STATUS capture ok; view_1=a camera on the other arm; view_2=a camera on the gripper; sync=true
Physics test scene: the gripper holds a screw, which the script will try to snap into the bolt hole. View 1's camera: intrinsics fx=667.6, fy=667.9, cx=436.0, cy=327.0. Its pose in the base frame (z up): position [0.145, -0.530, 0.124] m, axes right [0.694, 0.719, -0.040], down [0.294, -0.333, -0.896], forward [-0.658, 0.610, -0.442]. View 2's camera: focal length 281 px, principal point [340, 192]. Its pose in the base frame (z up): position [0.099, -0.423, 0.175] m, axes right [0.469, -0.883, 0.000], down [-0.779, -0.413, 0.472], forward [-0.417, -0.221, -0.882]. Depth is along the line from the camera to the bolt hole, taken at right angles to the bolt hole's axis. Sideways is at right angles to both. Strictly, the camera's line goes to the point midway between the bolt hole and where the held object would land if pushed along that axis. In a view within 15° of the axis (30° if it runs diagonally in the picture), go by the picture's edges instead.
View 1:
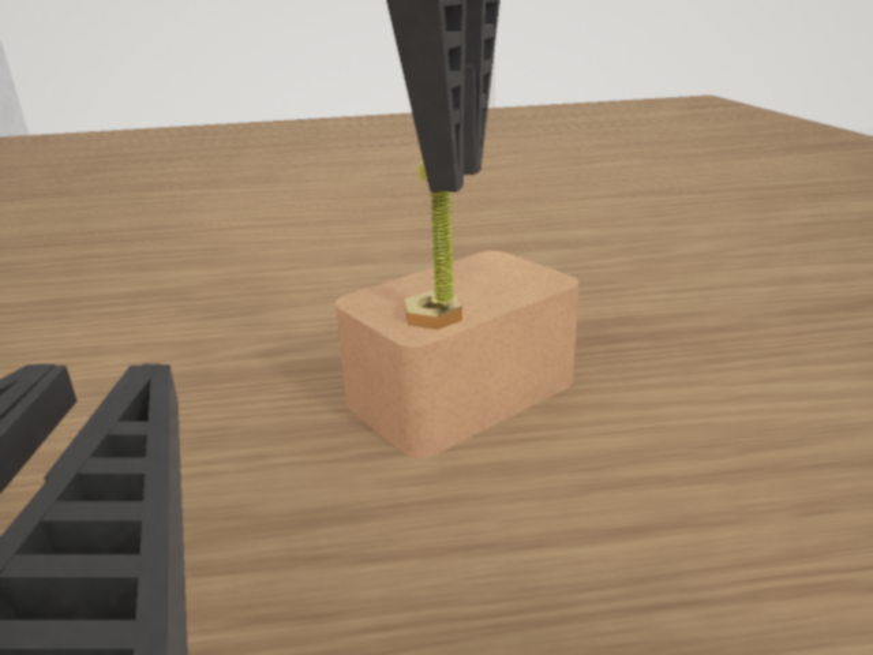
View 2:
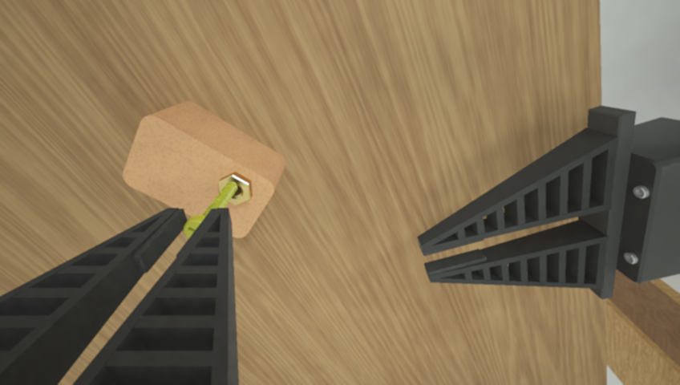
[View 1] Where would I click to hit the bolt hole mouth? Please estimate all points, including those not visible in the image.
[432, 302]
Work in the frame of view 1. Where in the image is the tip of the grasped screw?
[444, 299]
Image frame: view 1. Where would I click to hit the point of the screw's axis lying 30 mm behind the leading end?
[440, 200]
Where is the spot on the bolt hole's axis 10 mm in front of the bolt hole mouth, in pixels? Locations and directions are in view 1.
[431, 271]
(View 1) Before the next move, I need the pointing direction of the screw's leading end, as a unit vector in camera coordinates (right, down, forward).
[0.04, 0.89, 0.45]
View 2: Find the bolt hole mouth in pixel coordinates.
[234, 191]
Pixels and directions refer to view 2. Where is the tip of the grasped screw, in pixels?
[232, 186]
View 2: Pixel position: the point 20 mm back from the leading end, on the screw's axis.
[217, 206]
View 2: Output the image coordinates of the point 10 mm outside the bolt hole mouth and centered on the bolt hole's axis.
[227, 200]
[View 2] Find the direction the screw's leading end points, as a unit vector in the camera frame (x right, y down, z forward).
[-0.01, -0.47, 0.88]
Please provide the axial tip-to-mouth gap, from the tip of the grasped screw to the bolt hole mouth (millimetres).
1.4 mm
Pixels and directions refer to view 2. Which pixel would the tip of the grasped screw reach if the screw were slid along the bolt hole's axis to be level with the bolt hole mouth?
[232, 185]
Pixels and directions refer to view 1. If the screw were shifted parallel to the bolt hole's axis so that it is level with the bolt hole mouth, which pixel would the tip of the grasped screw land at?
[444, 303]
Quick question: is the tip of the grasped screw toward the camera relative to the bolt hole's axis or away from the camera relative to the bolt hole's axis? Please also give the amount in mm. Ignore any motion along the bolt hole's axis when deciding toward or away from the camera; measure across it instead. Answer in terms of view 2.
toward, 2.8 mm
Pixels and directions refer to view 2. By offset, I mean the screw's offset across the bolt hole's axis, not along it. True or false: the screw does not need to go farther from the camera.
False
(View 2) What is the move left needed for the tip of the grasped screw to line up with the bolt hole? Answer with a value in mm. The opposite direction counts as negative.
-2.3
